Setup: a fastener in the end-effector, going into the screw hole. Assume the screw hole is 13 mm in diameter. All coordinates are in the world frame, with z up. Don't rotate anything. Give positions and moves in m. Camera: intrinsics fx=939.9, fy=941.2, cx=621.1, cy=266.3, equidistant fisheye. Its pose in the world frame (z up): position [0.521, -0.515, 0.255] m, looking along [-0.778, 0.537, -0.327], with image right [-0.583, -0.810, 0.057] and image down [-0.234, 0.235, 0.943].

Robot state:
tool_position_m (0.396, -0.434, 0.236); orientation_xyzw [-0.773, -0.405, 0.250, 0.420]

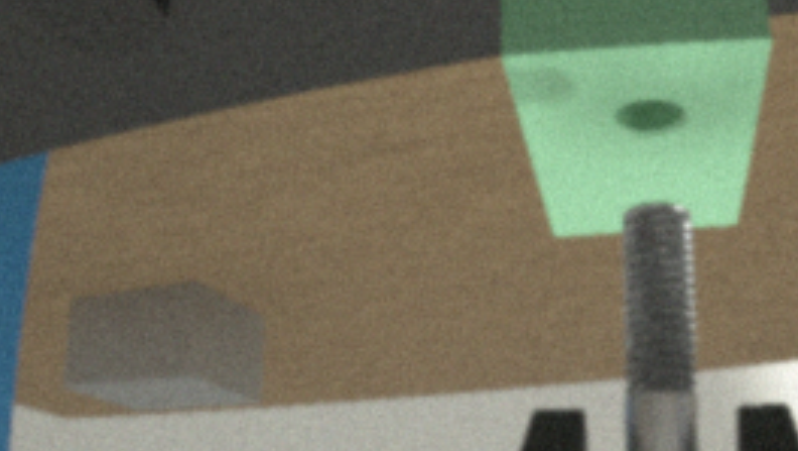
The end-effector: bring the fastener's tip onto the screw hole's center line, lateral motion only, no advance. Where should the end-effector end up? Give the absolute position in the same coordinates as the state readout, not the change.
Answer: (0.388, -0.429, 0.236)
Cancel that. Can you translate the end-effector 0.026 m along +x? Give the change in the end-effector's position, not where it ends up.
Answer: (0.026, 0.000, 0.000)
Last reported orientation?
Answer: [-0.773, -0.405, 0.250, 0.420]
